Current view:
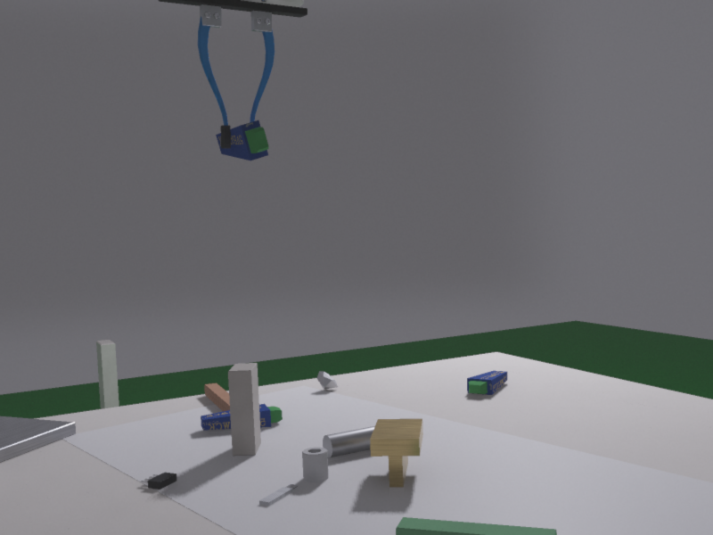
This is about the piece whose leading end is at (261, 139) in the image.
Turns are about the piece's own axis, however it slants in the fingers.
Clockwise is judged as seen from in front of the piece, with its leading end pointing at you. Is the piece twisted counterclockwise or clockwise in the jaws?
Counterclockwise

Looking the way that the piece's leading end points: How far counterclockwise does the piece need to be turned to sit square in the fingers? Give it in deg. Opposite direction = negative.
+16

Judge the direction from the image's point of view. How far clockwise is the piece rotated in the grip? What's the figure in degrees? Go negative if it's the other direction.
-16

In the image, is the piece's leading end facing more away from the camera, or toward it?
Toward
